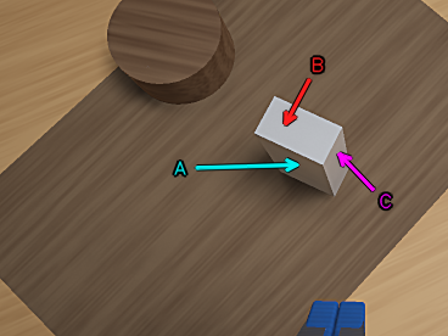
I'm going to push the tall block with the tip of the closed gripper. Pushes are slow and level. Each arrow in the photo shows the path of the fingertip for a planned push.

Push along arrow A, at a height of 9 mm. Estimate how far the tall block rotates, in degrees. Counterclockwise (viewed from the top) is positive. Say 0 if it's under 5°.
0

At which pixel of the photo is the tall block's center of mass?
[307, 151]

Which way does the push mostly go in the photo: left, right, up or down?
right

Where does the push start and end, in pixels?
From [197, 167] to [296, 164]
